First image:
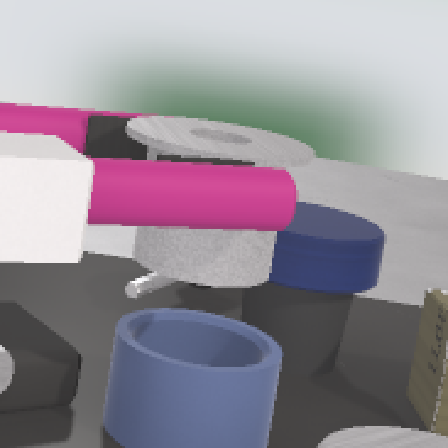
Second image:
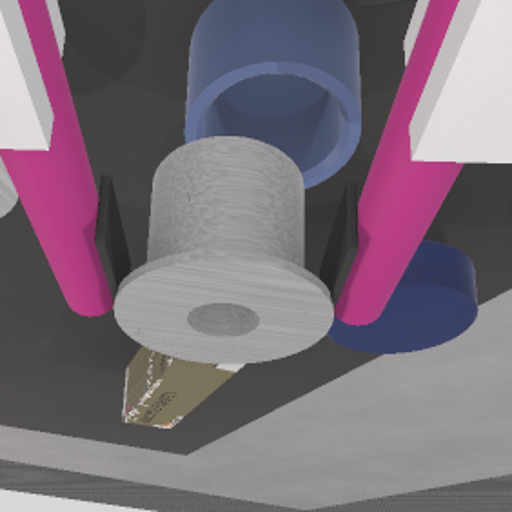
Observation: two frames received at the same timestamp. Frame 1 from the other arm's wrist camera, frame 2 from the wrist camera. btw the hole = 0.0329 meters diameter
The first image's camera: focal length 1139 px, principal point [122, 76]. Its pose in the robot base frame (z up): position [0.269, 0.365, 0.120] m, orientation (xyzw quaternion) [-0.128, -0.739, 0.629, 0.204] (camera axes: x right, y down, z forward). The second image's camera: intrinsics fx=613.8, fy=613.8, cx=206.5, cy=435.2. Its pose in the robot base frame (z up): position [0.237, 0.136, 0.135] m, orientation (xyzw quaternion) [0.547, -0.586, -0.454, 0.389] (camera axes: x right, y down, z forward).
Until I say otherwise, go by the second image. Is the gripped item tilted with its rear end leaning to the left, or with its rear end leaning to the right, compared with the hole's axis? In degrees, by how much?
0°
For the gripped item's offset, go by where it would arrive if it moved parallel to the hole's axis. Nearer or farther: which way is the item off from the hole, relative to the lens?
Nearer
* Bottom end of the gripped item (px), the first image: [200, 263]
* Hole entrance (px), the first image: [198, 337]
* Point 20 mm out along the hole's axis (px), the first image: [210, 260]
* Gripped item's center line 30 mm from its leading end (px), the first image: [220, 138]
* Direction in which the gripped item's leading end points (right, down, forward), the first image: [-0.14, 0.98, 0.12]
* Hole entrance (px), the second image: [271, 137]
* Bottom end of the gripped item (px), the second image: [227, 192]
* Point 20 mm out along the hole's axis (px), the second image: [270, 209]
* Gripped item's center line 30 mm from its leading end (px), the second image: [223, 318]
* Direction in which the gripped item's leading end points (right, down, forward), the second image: [0.04, -0.96, 0.29]
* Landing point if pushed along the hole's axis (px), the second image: [231, 109]
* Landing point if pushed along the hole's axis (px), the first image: [186, 354]
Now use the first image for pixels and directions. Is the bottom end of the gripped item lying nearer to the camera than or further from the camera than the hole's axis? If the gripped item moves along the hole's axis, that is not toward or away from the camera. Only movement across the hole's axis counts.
Nearer
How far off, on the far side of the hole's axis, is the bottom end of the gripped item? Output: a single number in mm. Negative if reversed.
-13
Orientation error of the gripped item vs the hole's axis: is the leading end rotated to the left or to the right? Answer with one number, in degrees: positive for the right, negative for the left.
0
